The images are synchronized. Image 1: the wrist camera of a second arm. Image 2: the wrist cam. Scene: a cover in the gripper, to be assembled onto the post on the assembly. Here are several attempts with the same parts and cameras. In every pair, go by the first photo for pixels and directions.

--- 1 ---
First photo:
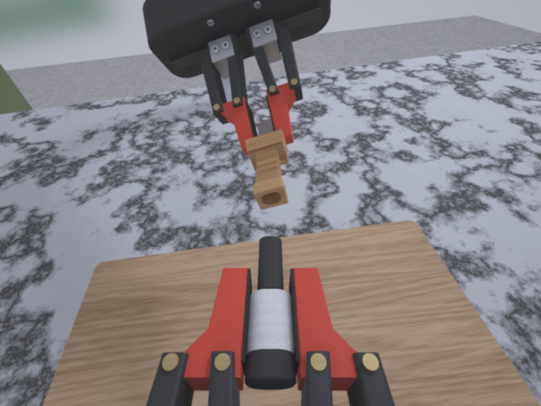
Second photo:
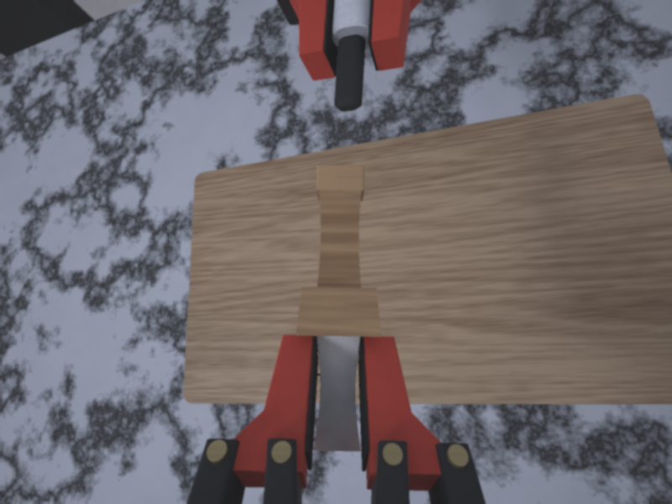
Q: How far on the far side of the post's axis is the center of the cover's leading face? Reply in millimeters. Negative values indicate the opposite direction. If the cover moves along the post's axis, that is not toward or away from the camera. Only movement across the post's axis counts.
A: -2
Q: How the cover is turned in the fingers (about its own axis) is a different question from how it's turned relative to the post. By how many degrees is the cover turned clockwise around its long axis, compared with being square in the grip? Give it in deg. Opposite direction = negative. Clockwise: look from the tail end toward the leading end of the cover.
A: 0
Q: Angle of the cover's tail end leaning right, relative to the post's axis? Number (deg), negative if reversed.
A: -3

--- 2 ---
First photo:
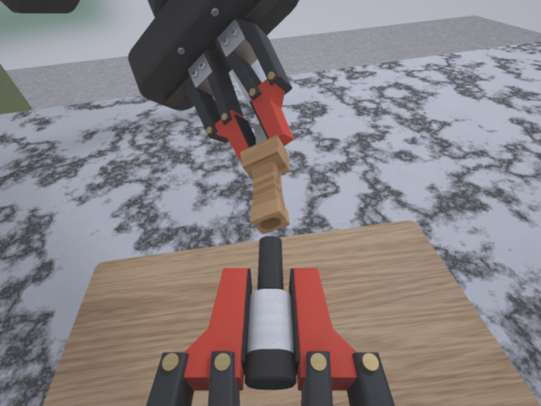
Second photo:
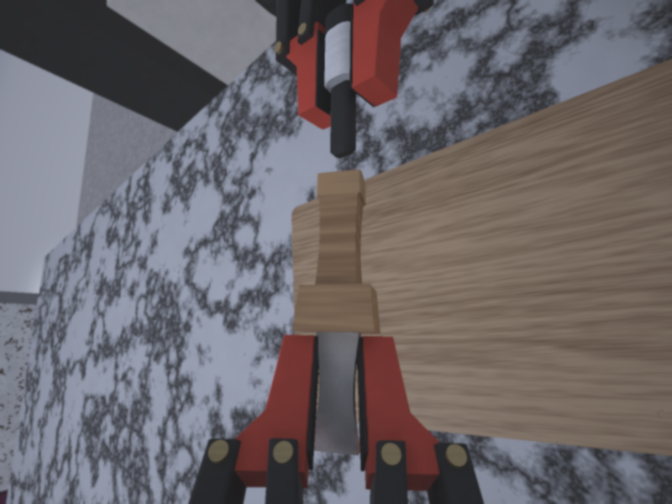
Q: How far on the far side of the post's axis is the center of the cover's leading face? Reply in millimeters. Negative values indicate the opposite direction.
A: 0
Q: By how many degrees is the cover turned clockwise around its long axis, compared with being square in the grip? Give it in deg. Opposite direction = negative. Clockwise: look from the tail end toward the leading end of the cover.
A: -13
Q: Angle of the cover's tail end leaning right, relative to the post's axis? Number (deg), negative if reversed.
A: -3

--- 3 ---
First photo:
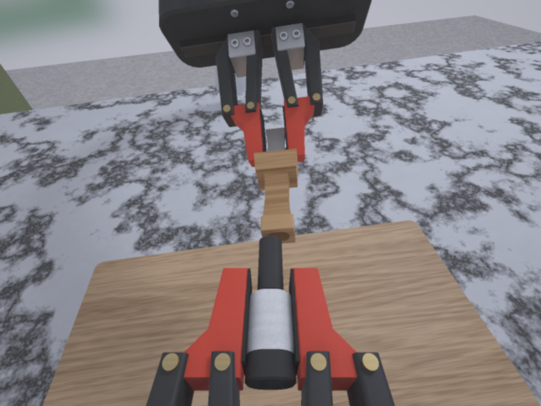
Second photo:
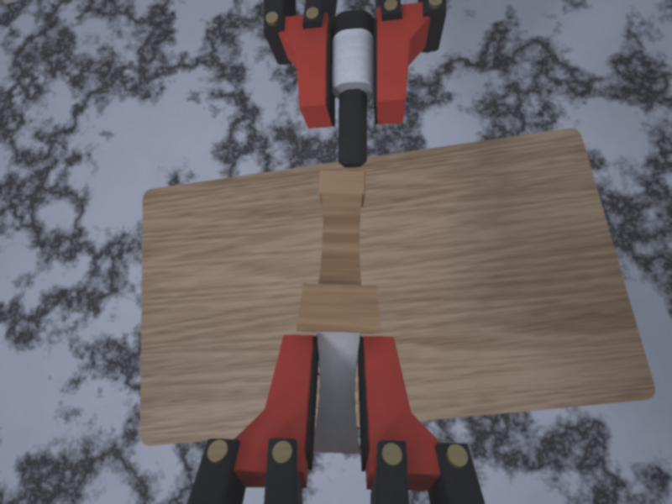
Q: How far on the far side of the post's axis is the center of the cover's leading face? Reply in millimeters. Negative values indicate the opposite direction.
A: 3
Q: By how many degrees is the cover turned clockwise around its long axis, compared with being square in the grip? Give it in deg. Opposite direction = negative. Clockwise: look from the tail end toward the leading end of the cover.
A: 0

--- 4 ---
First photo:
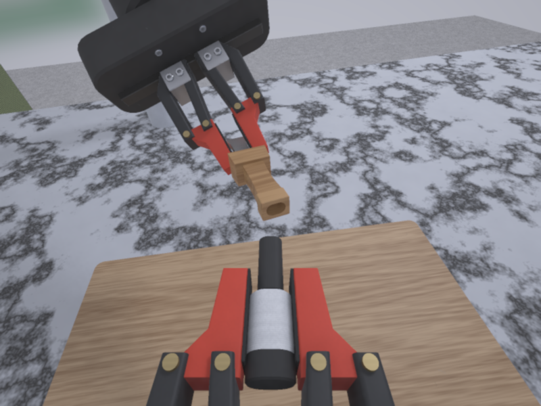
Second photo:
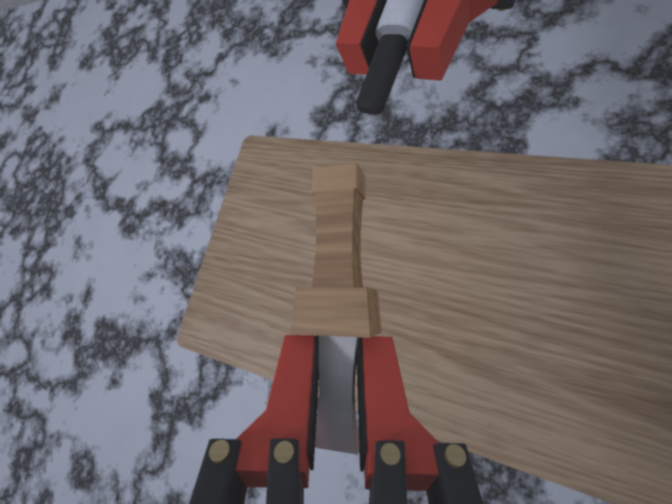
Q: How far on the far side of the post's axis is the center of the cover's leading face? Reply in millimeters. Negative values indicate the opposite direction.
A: 3
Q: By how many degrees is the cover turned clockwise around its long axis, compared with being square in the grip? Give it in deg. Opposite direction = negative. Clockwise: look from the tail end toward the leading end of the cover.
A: -18
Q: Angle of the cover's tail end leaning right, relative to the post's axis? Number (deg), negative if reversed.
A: -20
